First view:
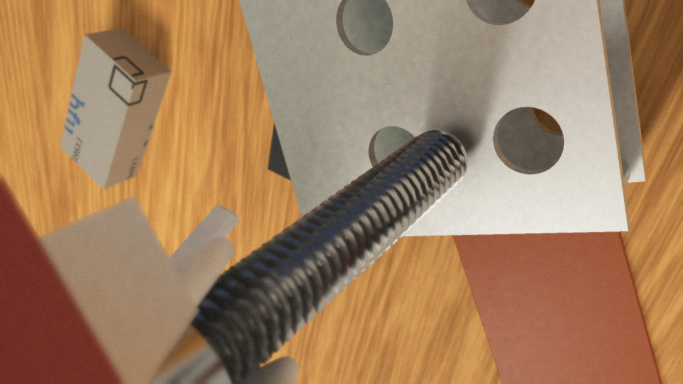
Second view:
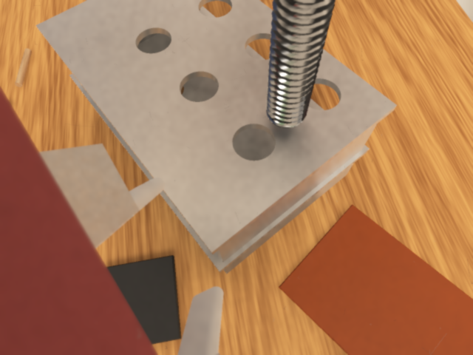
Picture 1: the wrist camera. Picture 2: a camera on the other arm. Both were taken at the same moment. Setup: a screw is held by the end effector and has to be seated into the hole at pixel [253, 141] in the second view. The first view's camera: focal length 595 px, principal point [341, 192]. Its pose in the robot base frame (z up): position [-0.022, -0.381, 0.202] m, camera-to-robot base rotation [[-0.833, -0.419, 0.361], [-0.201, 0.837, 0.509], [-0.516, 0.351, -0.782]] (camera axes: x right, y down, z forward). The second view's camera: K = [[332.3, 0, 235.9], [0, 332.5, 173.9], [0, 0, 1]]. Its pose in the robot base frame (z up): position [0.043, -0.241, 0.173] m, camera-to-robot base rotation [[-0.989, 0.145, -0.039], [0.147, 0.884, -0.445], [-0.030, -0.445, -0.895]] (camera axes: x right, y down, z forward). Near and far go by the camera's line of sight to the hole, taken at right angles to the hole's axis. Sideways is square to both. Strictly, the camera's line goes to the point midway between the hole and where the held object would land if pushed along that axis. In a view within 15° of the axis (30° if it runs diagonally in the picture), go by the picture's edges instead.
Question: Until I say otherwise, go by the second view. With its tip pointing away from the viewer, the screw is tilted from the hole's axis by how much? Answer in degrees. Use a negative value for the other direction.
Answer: 3
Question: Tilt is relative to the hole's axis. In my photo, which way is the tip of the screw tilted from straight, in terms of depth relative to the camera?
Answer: Away from the camera
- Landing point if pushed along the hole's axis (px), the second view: [284, 120]
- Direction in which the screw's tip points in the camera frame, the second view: [0.05, 0.39, 0.92]
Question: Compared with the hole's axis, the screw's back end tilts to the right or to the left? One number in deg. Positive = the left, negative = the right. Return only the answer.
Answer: 1
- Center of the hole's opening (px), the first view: [395, 155]
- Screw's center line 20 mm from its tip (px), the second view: [291, 77]
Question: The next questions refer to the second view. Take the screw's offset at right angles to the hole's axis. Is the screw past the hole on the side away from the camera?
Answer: Yes
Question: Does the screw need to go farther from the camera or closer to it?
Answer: Closer to the camera, by 11.3 mm.
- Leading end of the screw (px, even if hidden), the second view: [286, 111]
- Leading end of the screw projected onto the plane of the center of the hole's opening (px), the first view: [448, 151]
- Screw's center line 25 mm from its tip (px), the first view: [392, 196]
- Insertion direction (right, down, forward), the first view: [0.52, -0.35, 0.78]
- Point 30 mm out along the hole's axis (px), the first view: [339, 194]
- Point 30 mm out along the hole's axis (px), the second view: [255, 90]
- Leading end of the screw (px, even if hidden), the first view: [440, 157]
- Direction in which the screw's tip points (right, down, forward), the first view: [0.55, -0.39, 0.74]
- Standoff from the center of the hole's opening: 5.8 mm
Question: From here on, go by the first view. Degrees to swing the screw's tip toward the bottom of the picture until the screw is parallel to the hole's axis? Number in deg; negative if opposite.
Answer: 0
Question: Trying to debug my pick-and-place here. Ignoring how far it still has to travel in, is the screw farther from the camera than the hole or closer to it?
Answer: Closer
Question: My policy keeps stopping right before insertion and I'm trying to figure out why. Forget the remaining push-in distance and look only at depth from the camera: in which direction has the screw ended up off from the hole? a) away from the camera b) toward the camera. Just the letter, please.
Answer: b
